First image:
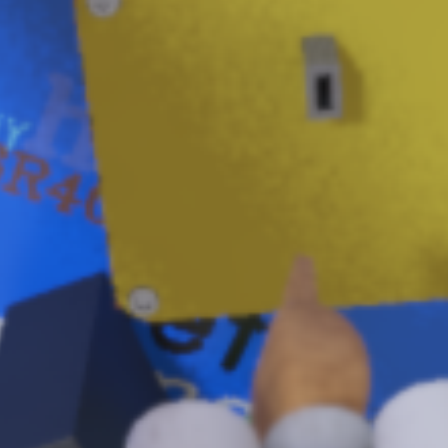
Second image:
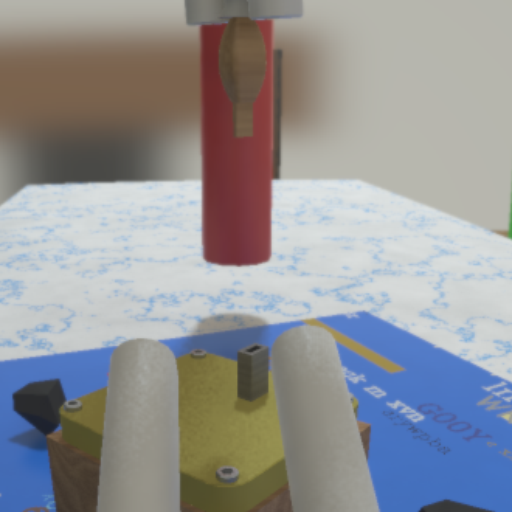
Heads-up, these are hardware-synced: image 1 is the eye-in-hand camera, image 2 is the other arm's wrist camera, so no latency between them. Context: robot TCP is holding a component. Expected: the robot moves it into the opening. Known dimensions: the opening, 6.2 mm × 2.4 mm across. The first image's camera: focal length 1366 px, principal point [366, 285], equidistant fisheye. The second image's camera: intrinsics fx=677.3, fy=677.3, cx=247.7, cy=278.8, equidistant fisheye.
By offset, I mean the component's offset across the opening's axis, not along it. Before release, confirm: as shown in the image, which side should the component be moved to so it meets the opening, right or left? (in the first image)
Right
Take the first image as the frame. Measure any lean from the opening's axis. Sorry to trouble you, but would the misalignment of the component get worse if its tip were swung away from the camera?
No
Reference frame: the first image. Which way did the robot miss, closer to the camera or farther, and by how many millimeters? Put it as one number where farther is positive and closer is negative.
-2 mm
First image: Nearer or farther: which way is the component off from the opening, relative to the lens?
Nearer
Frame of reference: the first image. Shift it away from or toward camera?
Away
